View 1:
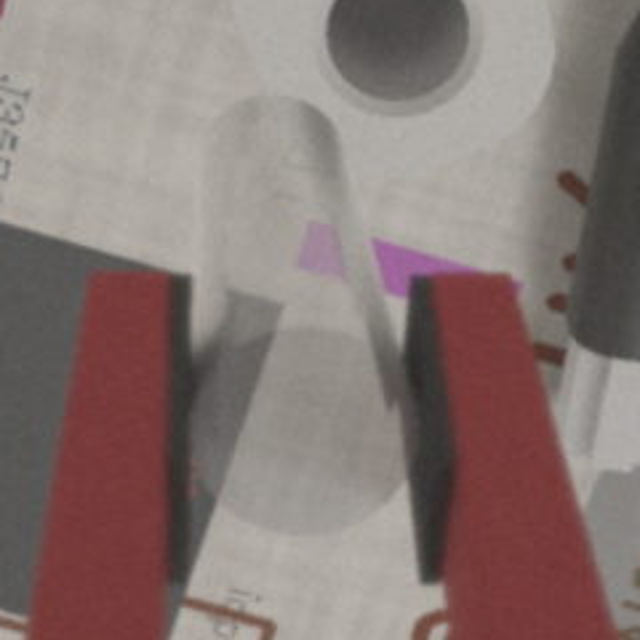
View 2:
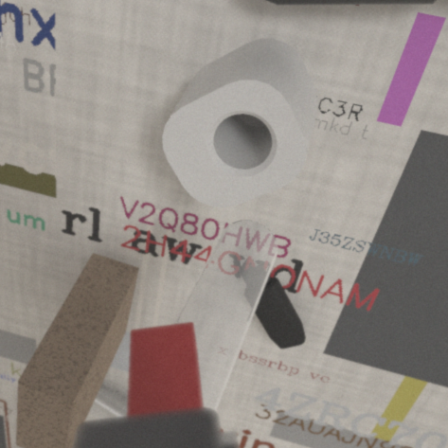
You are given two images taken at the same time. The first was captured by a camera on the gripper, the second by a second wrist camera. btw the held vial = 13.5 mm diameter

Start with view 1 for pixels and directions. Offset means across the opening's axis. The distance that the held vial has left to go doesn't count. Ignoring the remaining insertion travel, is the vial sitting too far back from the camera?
Yes.

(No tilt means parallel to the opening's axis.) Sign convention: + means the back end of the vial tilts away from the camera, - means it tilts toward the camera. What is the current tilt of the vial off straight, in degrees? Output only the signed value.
-3.4

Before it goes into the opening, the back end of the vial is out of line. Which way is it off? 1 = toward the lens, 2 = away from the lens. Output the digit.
1

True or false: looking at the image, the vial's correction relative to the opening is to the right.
True

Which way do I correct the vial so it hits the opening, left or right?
right

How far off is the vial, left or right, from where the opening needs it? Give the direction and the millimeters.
12.7 mm left

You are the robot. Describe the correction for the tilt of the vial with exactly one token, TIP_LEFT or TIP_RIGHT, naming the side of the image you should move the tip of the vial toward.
TIP_RIGHT

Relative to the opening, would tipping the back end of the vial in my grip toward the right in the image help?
No
